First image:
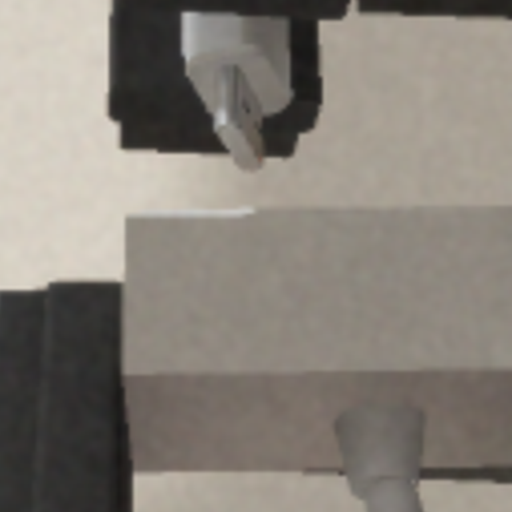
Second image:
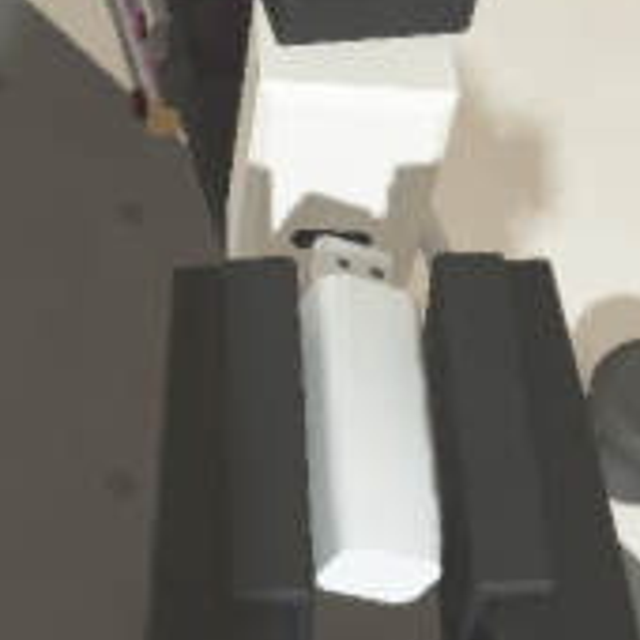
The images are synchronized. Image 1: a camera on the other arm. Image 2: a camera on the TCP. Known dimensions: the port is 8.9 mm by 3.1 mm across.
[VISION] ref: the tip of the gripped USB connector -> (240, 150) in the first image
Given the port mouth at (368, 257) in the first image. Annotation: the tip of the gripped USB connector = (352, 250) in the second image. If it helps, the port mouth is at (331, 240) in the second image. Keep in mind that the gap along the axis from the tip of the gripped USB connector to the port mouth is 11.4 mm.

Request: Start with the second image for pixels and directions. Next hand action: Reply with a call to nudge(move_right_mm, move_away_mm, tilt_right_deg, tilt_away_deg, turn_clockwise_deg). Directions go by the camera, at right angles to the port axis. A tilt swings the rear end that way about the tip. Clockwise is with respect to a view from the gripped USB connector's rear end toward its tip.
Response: nudge(-2.0, 10.9, 0, 0, -19)

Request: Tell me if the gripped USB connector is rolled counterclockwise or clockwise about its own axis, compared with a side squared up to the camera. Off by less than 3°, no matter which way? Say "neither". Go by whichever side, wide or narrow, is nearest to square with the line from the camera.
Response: Clockwise

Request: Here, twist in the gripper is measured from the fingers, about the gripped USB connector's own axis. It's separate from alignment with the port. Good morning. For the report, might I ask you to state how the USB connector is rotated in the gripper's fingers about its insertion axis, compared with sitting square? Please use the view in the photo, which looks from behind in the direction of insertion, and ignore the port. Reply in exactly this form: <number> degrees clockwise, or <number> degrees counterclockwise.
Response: 25 degrees clockwise

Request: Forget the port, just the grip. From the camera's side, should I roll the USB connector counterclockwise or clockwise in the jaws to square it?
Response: counterclockwise
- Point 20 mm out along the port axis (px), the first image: (355, 73)
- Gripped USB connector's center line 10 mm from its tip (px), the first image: (238, 62)
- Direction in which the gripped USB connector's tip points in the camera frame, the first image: [0.01, 0.86, -0.51]
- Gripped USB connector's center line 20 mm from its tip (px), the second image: (365, 416)
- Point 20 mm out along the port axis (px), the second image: (342, 389)
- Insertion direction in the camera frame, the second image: [-0.02, -0.74, 0.68]
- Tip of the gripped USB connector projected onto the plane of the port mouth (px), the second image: (345, 168)
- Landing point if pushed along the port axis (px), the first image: (243, 258)
